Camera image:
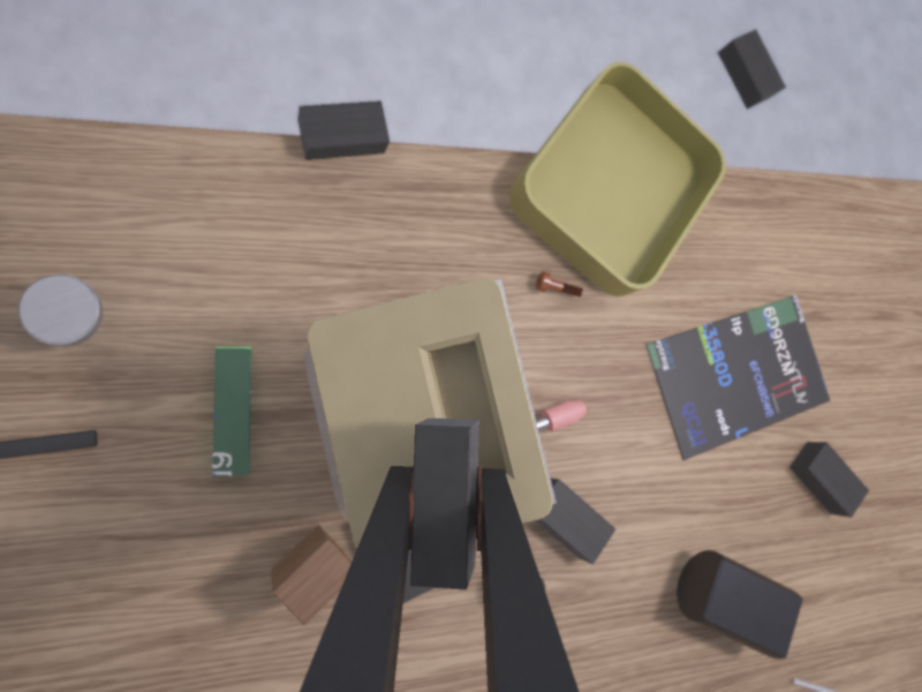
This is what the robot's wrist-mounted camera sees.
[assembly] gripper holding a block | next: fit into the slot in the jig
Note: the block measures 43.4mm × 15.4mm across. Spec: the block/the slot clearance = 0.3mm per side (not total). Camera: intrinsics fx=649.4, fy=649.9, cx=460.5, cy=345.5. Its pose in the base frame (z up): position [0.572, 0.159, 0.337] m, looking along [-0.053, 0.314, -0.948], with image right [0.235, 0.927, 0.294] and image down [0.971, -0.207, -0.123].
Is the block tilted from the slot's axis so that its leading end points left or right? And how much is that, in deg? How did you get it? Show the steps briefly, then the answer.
Leading end at (452, 490)
20 mm back along its center line: (442, 504)
If it were straight, that would be at (445, 503)
The difference has a component of 3.4 px left
At about 3.65 px/mm, that's 3.4 / 3.65 = 0.9 mm
Its tail end leans asin(0.9 / 20) = 3° that way, so its leading end points right
So: 3° right
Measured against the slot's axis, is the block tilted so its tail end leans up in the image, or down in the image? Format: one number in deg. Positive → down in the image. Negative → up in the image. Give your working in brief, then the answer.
Leading end at (452, 490)
20 mm back along its center line: (442, 504)
If it were straight, that would be at (445, 503)
The difference has a component of 0.5 px down in the image
At about 3.7 px/mm, that's 0.5 / 3.7 = 0.1 mm
Its tail end leans asin(0.1 / 20) = 0° that way
So: 0
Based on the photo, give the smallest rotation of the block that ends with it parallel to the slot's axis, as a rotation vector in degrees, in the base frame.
[-3, 0, 0]
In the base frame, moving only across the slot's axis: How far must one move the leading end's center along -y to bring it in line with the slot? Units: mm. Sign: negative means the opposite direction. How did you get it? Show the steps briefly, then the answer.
Move right ≈ 3.6 mm, along [0.24, 0.90, 0.37]
Move down in the image ≈ -22.9 mm, along [0.97, -0.22, -0.09]
y: 3.6 × 0.9 + -22.9 × -0.22 = 8.3 mm
So: -8.3
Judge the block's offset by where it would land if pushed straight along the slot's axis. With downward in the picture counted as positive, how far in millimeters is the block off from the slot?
+22.9 mm
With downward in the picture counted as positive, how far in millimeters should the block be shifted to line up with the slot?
-22.9 mm
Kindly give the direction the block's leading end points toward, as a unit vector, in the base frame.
[0.00, 0.42, -0.91]
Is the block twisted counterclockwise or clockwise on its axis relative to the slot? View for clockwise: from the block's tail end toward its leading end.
clockwise
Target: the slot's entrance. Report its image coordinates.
(466, 412)
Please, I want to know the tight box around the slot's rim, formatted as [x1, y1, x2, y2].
[426, 339, 507, 486]
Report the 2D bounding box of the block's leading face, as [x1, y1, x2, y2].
[426, 419, 477, 562]
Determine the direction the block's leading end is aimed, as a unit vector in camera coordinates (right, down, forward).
[0.12, 0.03, 0.99]
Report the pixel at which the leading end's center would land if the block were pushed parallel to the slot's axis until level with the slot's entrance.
(455, 484)
